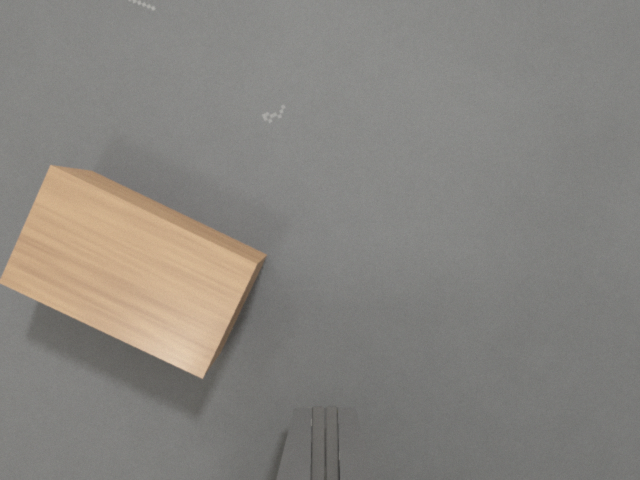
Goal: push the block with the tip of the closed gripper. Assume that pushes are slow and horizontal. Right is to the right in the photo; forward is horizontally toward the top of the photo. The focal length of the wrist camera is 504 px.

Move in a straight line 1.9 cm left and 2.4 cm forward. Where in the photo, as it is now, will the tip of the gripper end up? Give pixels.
[230, 296]

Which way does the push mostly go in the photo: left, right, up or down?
up

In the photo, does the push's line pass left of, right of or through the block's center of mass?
Right of it

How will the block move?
It slides, and turns counterclockwise by about 10° (seen from above).

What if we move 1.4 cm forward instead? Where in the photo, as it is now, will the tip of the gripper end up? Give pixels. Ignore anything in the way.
[327, 347]

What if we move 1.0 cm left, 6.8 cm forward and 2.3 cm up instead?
[259, 24]

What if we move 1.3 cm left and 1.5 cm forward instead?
[258, 342]
